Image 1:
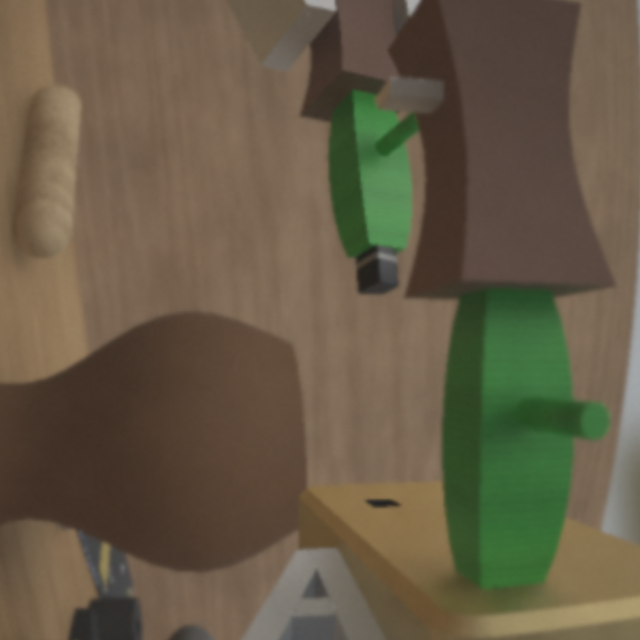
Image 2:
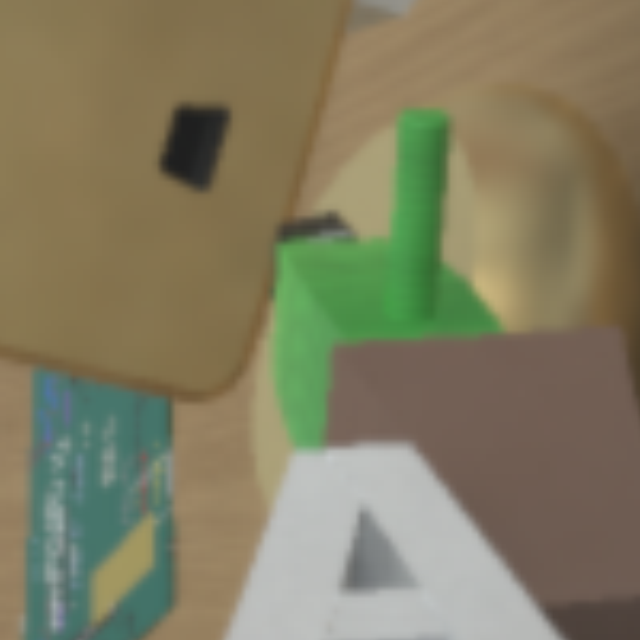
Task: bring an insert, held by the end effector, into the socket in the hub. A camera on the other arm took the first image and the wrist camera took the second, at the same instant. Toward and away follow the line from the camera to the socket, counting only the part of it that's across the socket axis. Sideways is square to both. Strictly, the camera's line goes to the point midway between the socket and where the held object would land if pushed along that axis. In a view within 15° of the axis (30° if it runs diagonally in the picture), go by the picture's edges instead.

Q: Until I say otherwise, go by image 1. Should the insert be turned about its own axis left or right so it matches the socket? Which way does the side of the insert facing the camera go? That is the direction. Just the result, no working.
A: Left
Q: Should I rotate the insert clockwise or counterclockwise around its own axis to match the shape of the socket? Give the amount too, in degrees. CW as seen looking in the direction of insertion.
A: Clockwise, 16°
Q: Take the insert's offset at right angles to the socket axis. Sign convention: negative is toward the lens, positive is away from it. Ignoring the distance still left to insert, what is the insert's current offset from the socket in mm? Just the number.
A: 3
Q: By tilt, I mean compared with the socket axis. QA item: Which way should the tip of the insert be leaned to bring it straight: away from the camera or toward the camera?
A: The tip should be leaned 10° away from the camera.
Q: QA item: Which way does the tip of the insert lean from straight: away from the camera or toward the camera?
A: The tip leans 10° toward the camera.
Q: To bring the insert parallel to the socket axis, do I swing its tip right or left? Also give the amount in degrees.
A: Left, 3°
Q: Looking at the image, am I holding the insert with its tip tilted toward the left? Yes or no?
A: No
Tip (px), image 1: (379, 289)
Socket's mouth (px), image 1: (383, 503)
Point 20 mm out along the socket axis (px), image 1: (384, 348)
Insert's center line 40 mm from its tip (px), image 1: (352, 40)
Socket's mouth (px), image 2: (193, 144)
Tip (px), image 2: (304, 260)
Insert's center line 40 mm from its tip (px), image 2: (551, 601)
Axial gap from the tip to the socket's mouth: 28 mm
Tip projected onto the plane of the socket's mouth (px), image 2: (175, 188)
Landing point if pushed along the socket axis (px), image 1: (379, 499)
